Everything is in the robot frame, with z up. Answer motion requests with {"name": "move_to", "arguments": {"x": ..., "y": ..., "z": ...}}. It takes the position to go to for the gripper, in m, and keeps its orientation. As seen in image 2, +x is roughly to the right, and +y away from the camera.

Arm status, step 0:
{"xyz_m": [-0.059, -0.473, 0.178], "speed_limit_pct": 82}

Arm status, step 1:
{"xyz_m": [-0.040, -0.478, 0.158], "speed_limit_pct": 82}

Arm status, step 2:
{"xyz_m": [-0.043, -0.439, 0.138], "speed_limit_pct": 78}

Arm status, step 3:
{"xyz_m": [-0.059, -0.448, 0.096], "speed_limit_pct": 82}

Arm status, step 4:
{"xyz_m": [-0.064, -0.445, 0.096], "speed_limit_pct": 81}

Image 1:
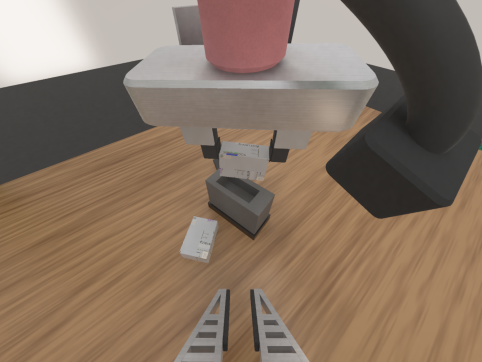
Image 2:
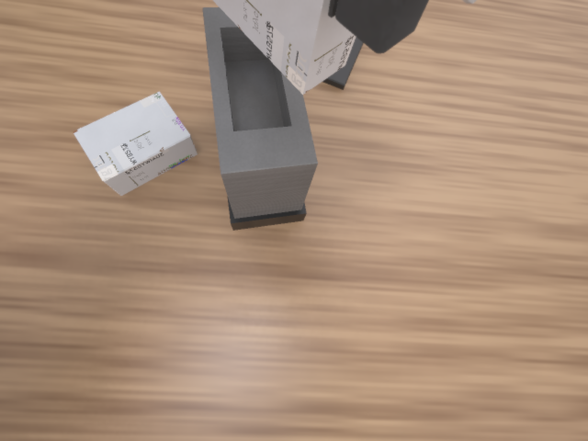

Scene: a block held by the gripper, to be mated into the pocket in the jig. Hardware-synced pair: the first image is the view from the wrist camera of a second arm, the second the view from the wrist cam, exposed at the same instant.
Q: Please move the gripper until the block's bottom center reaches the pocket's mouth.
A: {"name": "move_to", "arguments": {"x": -0.072, "y": -0.445, "z": 0.080}}
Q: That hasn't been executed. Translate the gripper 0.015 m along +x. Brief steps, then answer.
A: Now at [-0.064, -0.445, 0.096]
Move by [0.015, 0.000, 0.000]
x: -0.064 + 0.015 = -0.049
y: -0.445 + 0.000 = -0.445
z: 0.096 + 0.000 = 0.096
Final answer: {"name": "move_to", "arguments": {"x": -0.049, "y": -0.445, "z": 0.096}}
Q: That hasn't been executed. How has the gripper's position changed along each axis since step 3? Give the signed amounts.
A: [-0.005, 0.003, 0.000]
